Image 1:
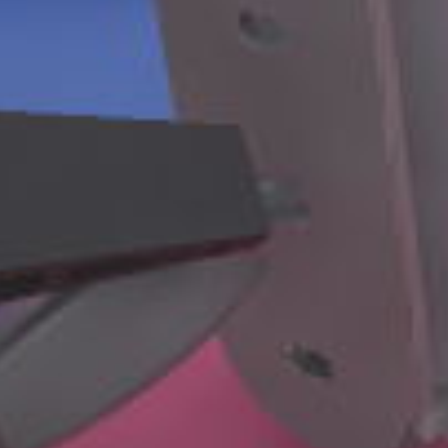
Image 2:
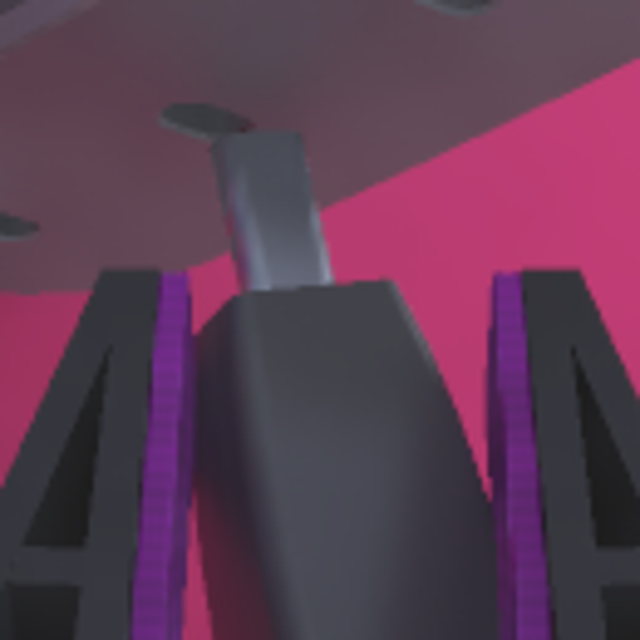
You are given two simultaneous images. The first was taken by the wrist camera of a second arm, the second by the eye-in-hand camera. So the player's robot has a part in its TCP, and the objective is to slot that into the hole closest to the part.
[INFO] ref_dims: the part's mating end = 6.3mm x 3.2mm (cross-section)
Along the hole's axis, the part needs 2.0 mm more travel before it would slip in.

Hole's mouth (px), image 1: [285, 204]
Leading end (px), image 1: [280, 193]
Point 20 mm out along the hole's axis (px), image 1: [166, 281]
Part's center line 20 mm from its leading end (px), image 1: [176, 270]
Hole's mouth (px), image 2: [205, 122]
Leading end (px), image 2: [255, 140]
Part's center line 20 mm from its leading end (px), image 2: [318, 425]
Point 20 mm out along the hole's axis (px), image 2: [225, 404]
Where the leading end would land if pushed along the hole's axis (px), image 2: [253, 113]
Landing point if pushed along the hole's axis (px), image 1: [292, 186]
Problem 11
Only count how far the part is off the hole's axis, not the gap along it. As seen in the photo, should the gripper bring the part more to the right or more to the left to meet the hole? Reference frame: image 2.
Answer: It should bring it more to the left.
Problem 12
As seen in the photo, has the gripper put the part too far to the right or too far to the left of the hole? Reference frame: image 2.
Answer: It has put it too far to the right.
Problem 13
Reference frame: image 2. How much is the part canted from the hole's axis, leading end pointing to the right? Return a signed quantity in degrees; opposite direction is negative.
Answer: -6.9
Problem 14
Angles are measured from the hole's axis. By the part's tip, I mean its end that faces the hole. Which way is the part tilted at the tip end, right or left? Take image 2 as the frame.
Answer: Left
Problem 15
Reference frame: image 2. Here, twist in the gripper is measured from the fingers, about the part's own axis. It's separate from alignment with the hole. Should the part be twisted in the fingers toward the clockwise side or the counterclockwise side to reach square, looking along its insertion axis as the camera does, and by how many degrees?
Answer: the counterclockwise side, 20.2 degrees
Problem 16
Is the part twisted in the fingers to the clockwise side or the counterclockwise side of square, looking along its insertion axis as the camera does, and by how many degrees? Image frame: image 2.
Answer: the clockwise side, 20.2 degrees
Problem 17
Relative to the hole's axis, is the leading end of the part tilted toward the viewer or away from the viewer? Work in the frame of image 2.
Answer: Toward
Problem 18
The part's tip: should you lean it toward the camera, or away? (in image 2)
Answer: away
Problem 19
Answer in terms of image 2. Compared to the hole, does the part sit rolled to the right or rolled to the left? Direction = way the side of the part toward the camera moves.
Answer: Left
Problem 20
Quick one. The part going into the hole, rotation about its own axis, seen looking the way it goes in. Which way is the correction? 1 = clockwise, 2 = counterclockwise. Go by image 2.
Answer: 1
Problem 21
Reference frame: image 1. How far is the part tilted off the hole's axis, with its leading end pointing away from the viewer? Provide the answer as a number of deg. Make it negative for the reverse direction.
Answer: 7.3
